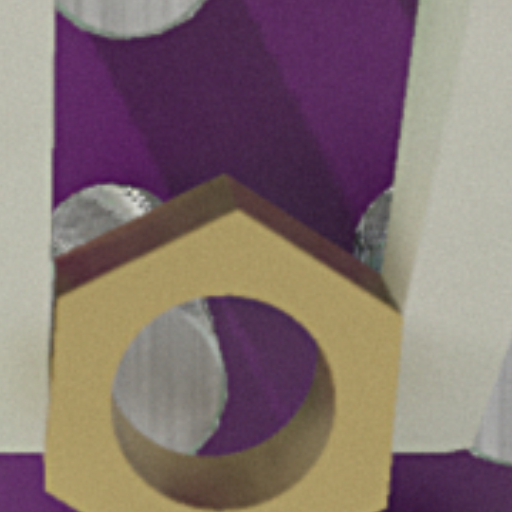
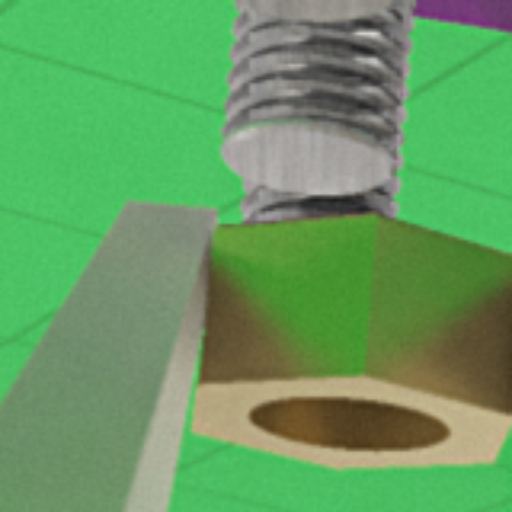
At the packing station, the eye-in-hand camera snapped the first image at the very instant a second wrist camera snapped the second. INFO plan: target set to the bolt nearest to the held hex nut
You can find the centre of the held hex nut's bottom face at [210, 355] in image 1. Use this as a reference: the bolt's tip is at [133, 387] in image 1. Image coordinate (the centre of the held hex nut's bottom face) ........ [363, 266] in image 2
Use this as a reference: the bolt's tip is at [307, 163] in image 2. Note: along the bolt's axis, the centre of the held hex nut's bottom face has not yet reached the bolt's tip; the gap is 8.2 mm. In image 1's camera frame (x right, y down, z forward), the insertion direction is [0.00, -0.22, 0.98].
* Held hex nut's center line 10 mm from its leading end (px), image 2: [349, 421]
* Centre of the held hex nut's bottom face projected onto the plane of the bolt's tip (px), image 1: [202, 325]

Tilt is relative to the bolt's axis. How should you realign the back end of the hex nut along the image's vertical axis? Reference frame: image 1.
Tilt it up

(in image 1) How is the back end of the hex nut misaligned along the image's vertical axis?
Tilted down

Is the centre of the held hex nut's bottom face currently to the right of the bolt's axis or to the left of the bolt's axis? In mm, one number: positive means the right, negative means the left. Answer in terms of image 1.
4.2

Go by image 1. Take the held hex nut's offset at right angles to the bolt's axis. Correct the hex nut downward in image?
Yes
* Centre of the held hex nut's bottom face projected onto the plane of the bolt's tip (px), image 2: [373, 146]
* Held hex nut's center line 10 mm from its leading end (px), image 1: [223, 403]
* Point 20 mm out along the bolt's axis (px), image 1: [148, 471]
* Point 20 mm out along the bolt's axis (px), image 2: [278, 460]
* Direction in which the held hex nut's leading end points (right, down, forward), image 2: [0.08, -0.90, 0.43]

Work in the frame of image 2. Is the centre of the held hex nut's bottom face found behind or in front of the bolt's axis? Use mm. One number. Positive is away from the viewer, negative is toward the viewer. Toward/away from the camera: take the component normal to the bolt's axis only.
-4.0

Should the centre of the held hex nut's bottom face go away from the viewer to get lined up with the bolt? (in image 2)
Yes
